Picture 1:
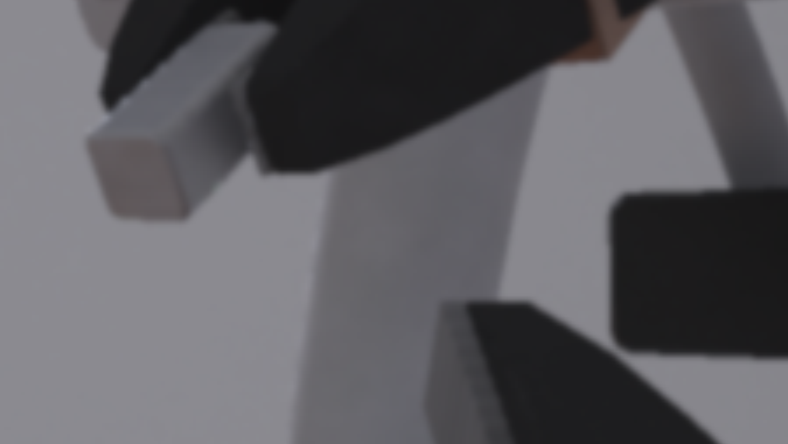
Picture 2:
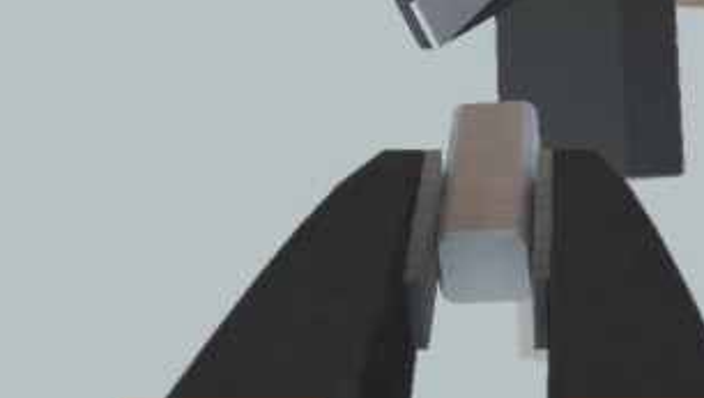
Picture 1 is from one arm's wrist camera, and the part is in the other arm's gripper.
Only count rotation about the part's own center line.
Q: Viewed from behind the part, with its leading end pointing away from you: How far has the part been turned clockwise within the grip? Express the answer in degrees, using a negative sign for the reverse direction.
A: -3
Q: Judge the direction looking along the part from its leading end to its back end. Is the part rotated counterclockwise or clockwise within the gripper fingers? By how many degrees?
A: clockwise, 3 degrees
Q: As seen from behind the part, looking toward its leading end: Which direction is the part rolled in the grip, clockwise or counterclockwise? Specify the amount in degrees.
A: counterclockwise, 3 degrees
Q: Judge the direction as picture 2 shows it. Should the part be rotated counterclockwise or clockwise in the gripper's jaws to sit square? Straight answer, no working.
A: clockwise
